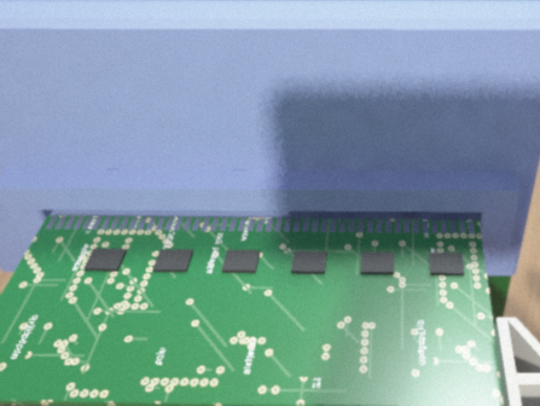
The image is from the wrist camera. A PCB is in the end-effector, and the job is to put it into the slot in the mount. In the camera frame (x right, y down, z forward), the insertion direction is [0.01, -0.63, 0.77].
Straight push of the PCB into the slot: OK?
Yes. It's lined up and straight, so slide it straight in.
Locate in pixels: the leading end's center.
[262, 219]
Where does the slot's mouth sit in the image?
[261, 218]
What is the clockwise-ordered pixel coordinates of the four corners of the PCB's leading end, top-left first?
[58, 215], [468, 219], [467, 224], [61, 219]
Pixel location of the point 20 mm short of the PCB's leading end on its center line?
[244, 296]
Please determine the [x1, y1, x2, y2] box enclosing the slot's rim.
[42, 211, 479, 224]
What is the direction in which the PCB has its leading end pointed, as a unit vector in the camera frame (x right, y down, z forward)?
[0.02, -0.63, 0.78]
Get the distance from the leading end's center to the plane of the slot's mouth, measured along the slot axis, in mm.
0.5 mm
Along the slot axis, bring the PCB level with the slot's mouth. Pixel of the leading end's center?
[263, 218]
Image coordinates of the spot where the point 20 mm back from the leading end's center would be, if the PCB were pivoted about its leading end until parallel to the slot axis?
[245, 297]
